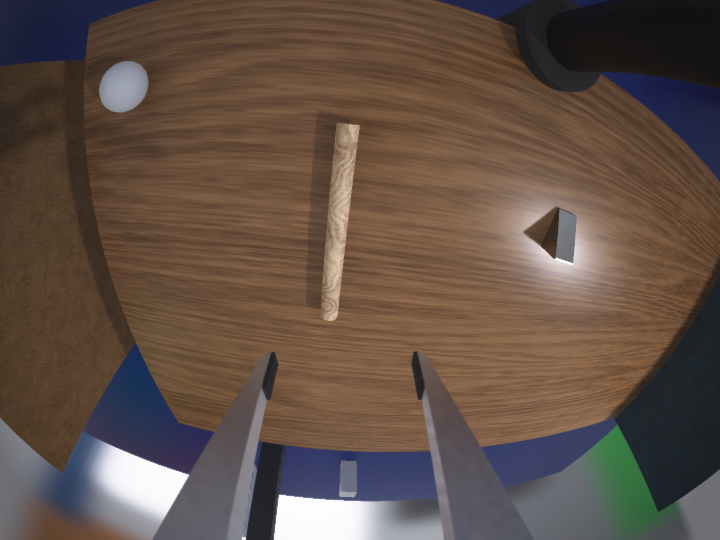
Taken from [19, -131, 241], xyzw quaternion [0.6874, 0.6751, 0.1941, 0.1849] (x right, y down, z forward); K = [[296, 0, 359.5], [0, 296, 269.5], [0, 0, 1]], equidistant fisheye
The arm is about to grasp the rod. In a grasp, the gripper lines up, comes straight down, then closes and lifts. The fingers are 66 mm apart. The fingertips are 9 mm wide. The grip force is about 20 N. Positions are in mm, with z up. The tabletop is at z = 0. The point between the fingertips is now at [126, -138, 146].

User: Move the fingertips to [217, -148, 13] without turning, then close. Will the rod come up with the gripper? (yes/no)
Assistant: no

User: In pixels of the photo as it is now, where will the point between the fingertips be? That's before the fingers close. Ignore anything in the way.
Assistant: [342, 321]
